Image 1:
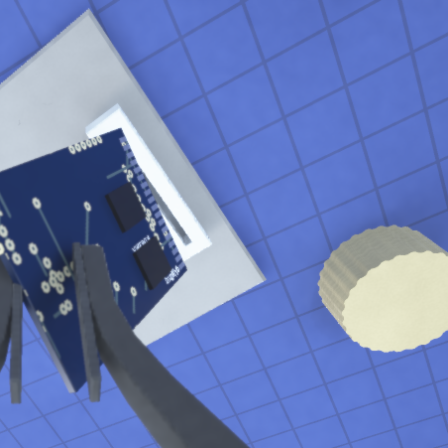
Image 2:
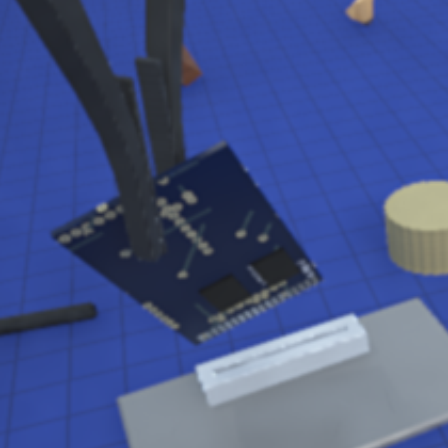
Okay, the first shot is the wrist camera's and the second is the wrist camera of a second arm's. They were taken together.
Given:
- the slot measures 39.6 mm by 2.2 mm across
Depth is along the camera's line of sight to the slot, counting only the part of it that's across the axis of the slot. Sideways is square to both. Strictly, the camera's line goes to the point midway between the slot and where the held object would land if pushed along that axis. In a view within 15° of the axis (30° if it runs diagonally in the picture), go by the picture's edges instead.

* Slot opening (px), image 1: [152, 191]
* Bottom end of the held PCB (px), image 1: [152, 200]
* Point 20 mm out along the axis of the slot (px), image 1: [163, 220]
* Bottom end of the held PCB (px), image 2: [259, 311]
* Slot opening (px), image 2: [282, 349]
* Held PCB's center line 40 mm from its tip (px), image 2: [186, 237]
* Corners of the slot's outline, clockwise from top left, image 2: [213, 369], [345, 325], [348, 329], [215, 374]
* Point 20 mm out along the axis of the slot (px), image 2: [268, 291]
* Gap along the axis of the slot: 15 mm
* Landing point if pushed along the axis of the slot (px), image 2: [269, 352]
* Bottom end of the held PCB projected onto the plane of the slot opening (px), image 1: [145, 181]
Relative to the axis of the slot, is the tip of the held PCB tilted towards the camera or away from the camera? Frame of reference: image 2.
Away
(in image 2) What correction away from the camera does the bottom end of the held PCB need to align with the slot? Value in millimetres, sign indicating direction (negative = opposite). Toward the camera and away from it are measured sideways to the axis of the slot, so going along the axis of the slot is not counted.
0
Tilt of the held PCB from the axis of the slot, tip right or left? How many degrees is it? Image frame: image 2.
Right, 16 deg
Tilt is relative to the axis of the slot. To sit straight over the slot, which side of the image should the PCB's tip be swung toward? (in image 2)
Left
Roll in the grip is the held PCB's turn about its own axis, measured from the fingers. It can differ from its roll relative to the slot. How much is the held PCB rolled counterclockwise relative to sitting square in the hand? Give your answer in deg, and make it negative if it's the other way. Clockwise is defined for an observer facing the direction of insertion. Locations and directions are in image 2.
+30
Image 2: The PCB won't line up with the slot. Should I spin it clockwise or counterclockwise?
Spin it 5° counterclockwise.
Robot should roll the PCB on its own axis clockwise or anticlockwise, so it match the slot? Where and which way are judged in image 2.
anticlockwise
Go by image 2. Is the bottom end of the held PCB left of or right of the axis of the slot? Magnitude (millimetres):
Left, 4 mm
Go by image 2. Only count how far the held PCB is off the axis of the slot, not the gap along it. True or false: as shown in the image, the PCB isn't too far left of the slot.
False
